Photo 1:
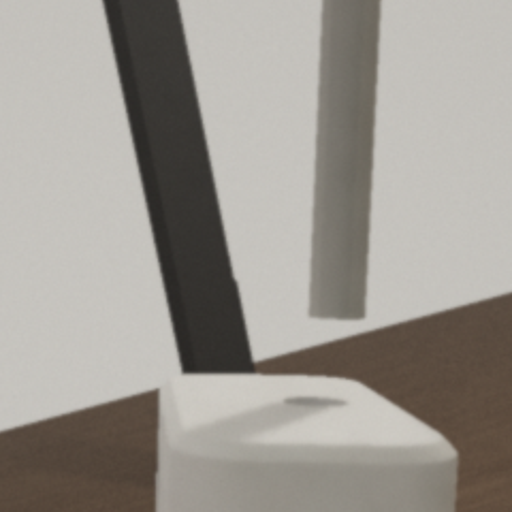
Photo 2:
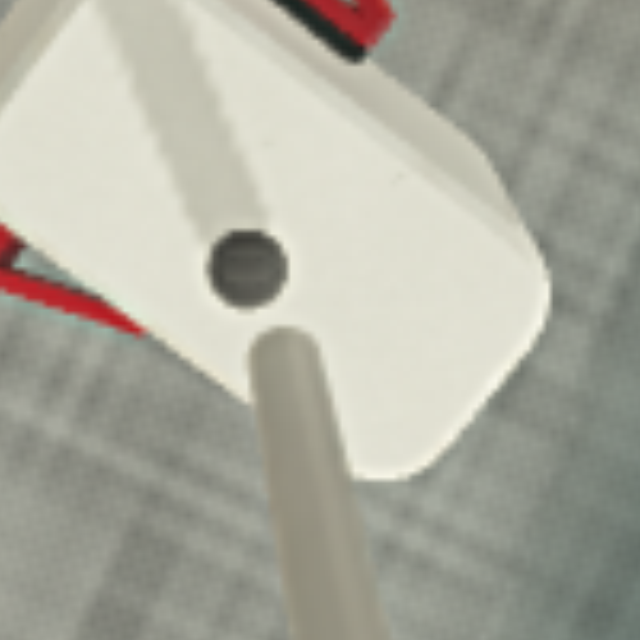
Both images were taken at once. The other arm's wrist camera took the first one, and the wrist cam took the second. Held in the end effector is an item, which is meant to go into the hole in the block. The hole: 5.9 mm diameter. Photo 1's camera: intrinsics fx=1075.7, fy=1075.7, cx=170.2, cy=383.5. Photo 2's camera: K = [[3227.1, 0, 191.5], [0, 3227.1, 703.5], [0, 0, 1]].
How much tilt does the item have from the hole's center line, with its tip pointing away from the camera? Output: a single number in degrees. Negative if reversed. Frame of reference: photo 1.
0
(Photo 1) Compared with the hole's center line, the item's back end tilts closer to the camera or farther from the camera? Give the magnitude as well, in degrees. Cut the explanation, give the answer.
0 deg
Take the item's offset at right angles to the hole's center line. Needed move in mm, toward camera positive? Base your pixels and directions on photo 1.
5.1 mm
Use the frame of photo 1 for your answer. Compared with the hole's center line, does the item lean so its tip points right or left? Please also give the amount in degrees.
0 deg
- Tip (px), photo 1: (336, 317)
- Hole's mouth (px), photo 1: (315, 401)
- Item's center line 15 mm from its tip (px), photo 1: (344, 154)
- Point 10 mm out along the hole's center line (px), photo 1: (320, 290)
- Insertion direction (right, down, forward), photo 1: [-0.03, 0.99, 0.13]
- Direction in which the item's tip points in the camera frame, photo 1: [-0.03, 0.99, 0.13]
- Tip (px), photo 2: (284, 362)
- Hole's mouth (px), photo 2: (247, 269)
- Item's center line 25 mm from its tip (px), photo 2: (305, 467)
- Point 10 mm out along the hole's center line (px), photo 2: (253, 303)
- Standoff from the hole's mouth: 7.3 mm
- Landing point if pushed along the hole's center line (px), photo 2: (279, 335)
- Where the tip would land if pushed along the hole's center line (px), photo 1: (333, 394)
